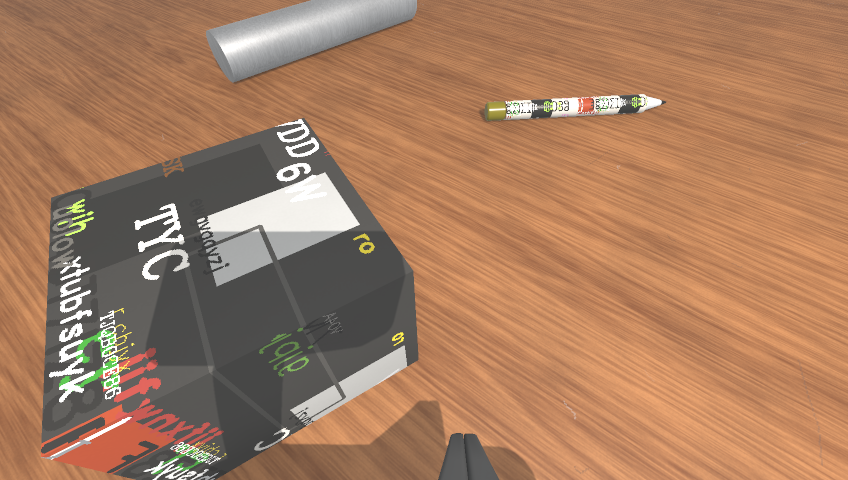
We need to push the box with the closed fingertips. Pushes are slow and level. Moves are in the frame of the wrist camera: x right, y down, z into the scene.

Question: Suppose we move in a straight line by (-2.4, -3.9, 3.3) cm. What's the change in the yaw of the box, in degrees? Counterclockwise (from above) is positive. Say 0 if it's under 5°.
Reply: 12

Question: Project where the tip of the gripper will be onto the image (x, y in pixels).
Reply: (394, 295)

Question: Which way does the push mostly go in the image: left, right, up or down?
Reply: up

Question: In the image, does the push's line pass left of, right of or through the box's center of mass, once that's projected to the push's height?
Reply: Right of it

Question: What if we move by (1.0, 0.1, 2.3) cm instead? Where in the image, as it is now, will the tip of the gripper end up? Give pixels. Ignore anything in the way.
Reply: (484, 409)

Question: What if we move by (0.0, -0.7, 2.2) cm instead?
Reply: (457, 389)
